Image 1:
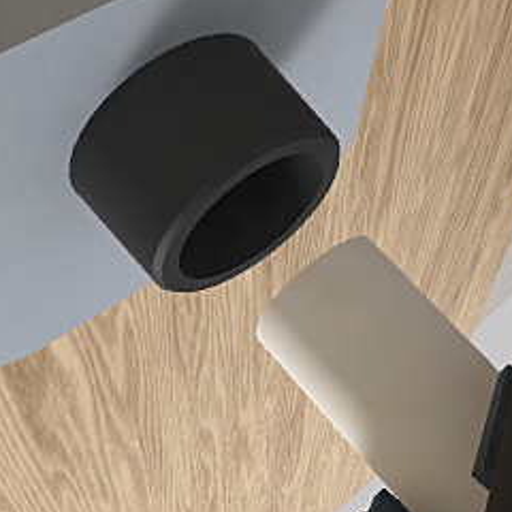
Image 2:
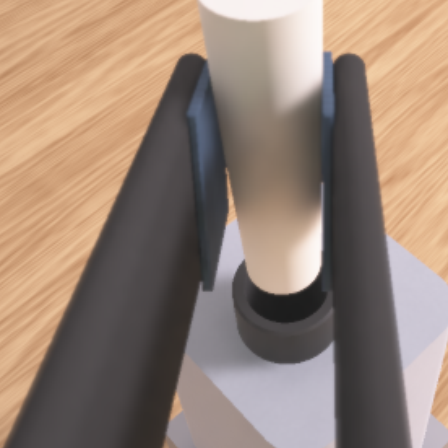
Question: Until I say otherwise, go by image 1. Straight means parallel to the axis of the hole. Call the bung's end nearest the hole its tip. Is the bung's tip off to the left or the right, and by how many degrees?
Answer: The left, 2°

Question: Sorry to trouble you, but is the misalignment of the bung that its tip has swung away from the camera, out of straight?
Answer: No

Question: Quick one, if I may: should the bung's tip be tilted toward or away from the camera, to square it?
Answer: Away

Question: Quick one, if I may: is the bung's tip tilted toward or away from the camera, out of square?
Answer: Toward
